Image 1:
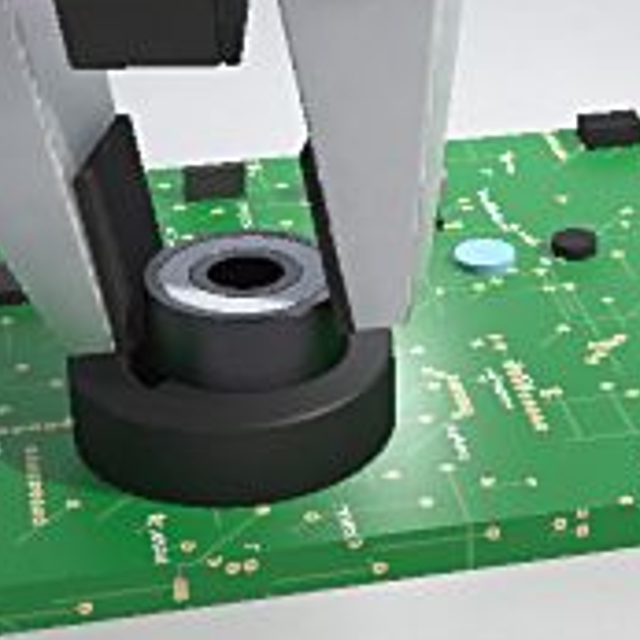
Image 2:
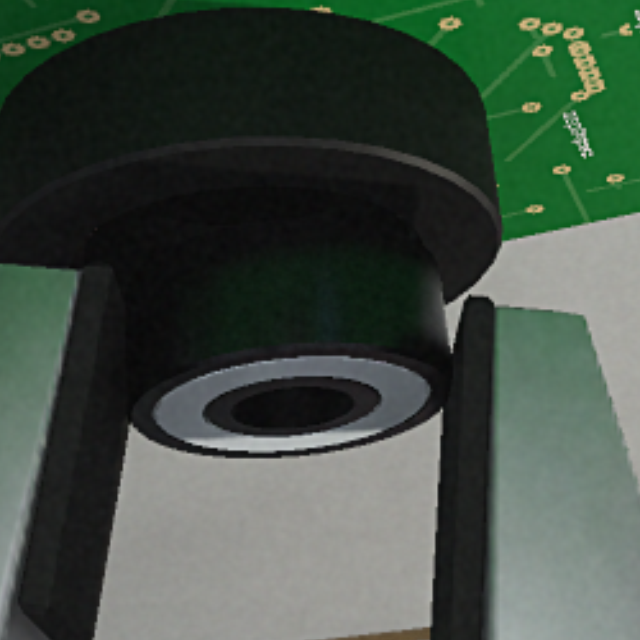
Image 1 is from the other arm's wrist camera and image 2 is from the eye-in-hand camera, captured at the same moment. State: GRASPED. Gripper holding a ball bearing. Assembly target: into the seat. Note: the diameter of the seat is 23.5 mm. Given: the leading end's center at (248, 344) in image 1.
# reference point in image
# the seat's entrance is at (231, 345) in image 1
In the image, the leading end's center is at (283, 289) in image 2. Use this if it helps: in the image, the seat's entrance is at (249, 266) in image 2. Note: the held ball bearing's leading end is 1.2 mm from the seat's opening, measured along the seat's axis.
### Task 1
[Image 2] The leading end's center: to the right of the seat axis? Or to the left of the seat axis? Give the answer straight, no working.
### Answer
Right

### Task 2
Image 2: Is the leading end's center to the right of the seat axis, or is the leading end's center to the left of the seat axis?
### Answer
Right

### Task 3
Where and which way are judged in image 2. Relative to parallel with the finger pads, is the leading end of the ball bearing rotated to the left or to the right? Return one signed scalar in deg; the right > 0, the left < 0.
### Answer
-10

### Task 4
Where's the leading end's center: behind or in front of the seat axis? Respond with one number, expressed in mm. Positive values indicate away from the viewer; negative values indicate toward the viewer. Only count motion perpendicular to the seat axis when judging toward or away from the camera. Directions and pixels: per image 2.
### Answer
1.6

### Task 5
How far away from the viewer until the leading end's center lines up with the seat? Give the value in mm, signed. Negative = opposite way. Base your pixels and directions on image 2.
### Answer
-1.6

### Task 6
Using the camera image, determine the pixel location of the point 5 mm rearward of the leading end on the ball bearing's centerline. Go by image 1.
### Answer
(246, 304)

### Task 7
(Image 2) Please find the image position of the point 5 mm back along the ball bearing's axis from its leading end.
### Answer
(288, 354)

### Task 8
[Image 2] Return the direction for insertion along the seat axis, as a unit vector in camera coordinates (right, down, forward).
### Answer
[-0.08, -0.86, 0.51]

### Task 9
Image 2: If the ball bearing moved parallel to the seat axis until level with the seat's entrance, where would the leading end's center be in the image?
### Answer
(283, 273)

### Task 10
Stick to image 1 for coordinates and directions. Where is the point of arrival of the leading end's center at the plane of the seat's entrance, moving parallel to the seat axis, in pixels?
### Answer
(248, 353)
